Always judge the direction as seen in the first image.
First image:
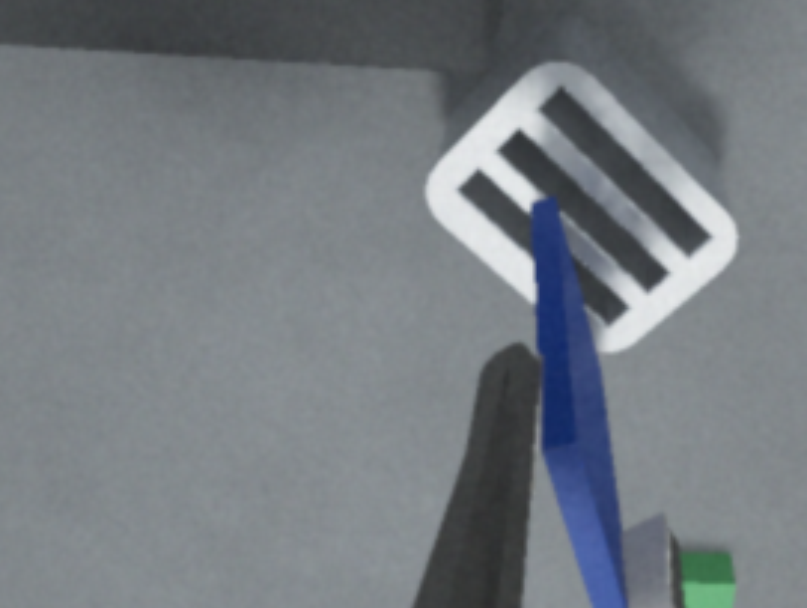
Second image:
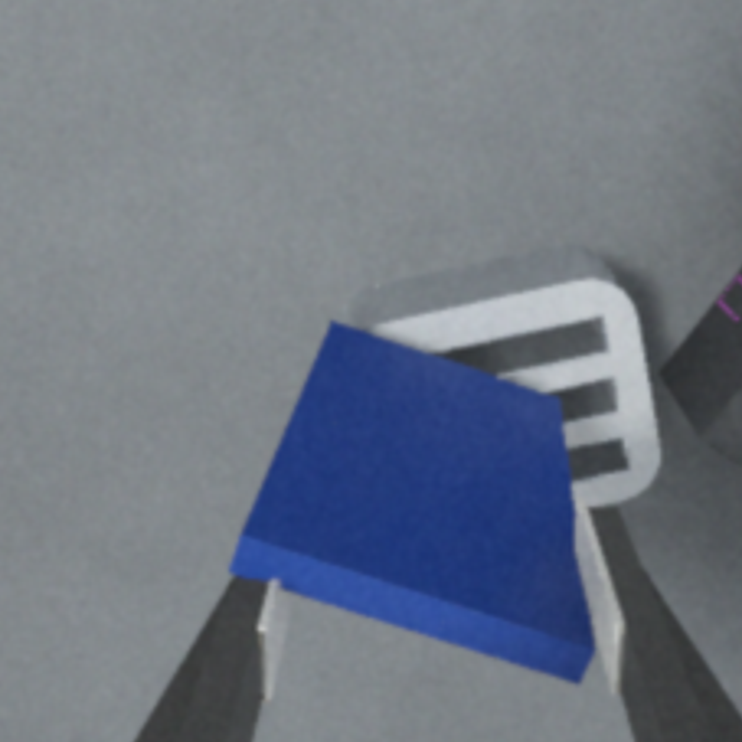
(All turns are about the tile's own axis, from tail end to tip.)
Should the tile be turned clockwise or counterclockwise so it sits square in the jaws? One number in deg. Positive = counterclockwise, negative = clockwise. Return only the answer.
+20
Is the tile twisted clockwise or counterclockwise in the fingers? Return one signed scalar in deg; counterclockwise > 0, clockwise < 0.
-20
